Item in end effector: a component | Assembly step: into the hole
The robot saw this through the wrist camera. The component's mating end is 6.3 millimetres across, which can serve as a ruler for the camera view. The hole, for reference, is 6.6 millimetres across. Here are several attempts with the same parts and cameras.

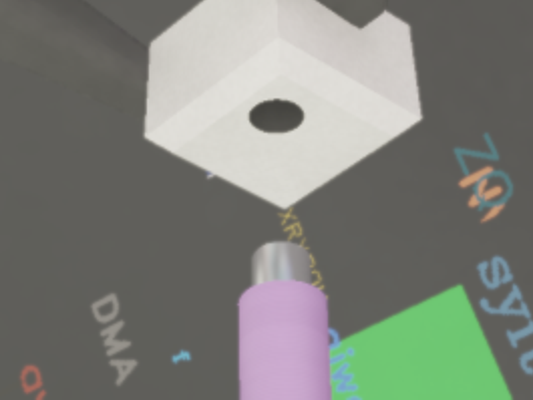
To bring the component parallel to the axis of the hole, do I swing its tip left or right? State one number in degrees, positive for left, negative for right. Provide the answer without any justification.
0.0

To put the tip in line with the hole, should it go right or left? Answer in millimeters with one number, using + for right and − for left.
0.0

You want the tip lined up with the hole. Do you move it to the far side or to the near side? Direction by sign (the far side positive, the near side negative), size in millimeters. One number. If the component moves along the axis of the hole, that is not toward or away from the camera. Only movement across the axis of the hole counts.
0.0
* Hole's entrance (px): (276, 116)

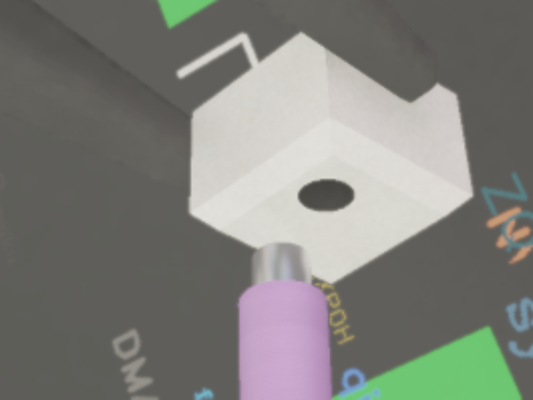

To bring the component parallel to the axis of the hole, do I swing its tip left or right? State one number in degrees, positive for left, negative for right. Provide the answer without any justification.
0.0

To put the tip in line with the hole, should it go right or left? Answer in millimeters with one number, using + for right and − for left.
5.3

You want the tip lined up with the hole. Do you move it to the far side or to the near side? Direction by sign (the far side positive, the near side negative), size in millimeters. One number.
4.8
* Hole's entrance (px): (326, 195)

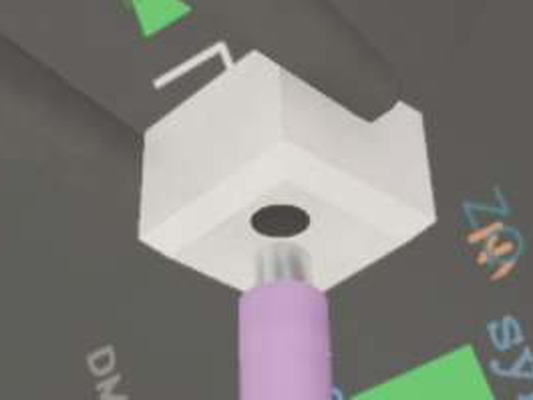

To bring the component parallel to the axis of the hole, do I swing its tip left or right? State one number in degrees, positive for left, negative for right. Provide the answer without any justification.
0.2

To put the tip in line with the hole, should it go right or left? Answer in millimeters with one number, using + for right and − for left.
0.0

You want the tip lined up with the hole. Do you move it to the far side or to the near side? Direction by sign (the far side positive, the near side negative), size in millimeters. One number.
0.0
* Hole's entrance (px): (280, 221)

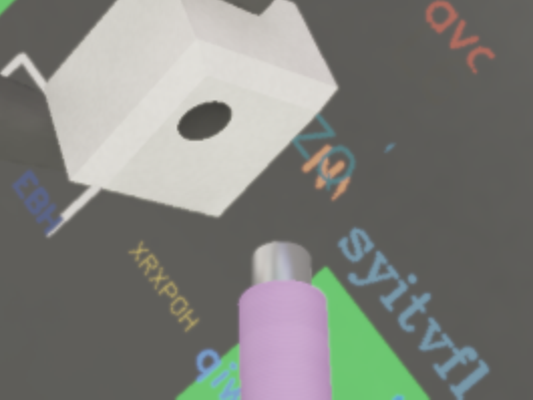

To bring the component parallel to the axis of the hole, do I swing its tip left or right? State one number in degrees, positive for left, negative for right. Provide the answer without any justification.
18.5

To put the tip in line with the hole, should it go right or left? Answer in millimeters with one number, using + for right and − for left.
-2.1

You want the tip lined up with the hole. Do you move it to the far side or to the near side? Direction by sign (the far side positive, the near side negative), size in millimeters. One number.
-3.5
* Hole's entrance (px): (204, 121)

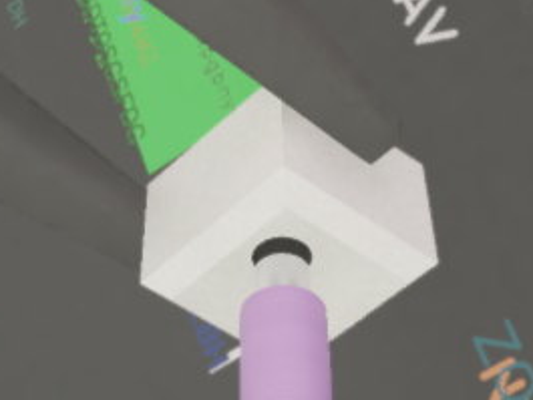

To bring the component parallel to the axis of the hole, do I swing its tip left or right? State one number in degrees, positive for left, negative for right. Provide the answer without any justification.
0.1

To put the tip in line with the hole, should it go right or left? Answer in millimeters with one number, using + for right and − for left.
0.0

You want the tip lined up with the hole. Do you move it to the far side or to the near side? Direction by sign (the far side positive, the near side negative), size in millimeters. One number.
0.0
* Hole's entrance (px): (281, 257)

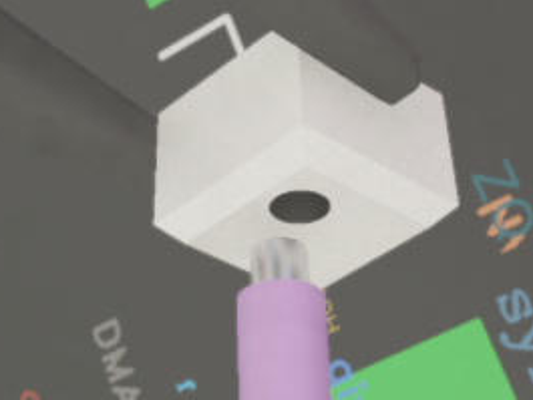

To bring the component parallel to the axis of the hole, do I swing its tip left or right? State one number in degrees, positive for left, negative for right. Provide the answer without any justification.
-0.4

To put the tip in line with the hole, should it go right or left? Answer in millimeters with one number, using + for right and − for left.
2.4

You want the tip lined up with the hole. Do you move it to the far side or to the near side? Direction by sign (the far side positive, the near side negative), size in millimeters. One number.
-3.1
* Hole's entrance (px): (299, 207)

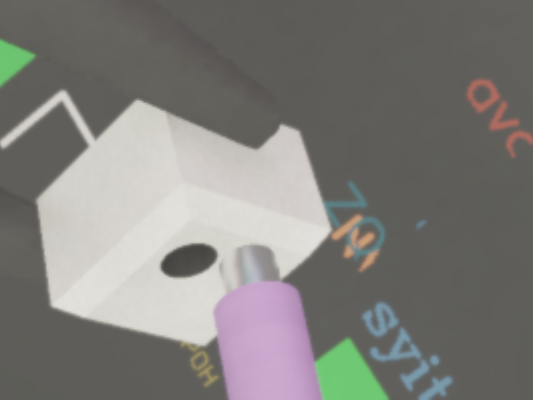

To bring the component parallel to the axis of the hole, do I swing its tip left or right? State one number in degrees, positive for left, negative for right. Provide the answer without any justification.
3.2

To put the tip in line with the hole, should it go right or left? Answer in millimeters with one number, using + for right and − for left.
-6.2

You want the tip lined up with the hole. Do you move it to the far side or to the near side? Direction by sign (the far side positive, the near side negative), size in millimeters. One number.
6.4
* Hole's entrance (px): (189, 260)

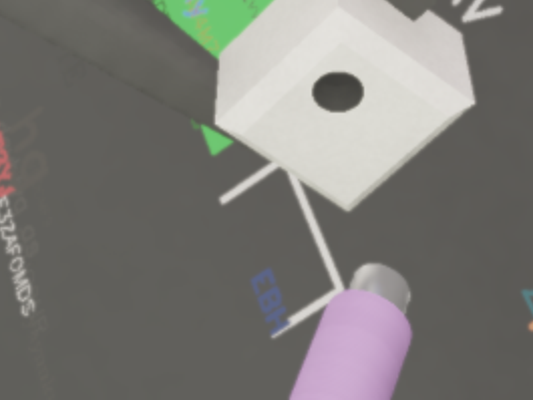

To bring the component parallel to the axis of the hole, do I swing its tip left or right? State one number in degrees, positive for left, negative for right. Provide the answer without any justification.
19.7

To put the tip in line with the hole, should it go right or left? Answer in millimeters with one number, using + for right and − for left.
-3.5

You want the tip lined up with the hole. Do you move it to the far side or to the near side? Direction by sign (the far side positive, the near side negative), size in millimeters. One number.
-2.9
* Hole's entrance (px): (338, 92)
